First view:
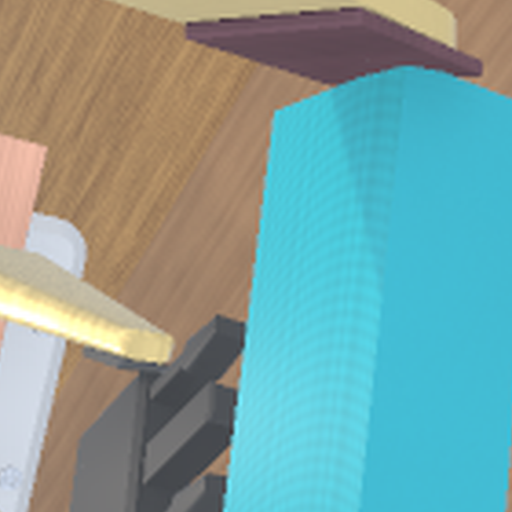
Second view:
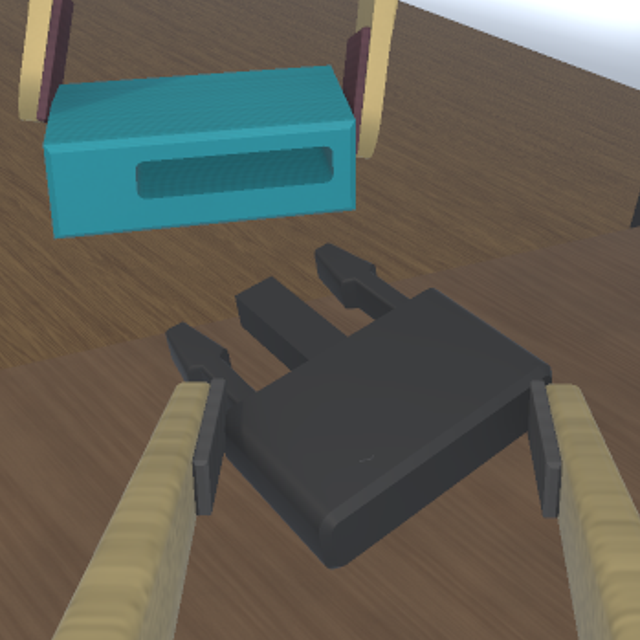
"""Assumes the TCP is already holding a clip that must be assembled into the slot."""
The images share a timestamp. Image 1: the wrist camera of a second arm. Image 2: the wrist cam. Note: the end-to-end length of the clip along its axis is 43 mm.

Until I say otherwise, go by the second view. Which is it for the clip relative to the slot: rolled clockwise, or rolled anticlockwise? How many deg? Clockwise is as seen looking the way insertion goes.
Anticlockwise, 9 deg

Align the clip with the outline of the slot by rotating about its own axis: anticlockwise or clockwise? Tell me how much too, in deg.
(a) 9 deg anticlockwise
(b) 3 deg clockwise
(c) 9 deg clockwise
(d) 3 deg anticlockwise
c

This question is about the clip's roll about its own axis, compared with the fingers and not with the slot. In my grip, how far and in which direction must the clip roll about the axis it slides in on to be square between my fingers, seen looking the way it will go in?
9° clockwise

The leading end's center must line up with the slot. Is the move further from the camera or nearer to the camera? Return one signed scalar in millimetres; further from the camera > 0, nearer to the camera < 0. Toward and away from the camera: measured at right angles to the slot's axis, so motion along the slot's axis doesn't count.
-6.4

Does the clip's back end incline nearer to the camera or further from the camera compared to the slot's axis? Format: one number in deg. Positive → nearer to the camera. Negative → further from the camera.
-3

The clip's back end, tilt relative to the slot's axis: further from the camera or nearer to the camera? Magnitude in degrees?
Further, 3 deg
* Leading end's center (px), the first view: (229, 404)
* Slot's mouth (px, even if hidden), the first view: (296, 385)
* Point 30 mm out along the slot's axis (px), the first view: (178, 397)
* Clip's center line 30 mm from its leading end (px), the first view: (131, 501)
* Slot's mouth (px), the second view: (236, 172)
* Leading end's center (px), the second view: (254, 299)
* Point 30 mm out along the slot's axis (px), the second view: (252, 265)
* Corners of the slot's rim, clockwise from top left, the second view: (134, 162), (332, 145), (333, 182), (137, 199)
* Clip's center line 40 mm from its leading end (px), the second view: (432, 450)
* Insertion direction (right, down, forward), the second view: [-0.19, -0.34, 0.92]
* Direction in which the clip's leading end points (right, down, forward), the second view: [-0.61, -0.28, 0.75]
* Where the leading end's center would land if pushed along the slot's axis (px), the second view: (238, 206)
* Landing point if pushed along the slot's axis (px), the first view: (345, 394)

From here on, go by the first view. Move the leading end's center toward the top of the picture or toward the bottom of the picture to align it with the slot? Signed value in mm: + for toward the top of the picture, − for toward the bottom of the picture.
1.6
